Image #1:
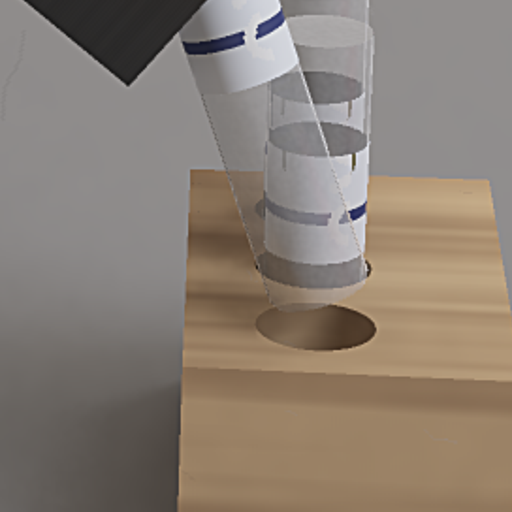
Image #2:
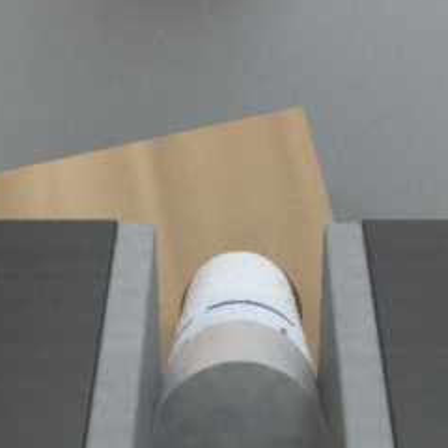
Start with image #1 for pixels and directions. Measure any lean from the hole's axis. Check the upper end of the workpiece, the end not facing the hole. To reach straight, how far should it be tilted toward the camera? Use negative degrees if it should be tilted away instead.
5°

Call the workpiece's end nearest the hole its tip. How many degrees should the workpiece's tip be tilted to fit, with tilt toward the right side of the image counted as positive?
-20°

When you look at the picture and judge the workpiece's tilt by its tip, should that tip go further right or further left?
The tip should go further left.

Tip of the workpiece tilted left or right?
Right
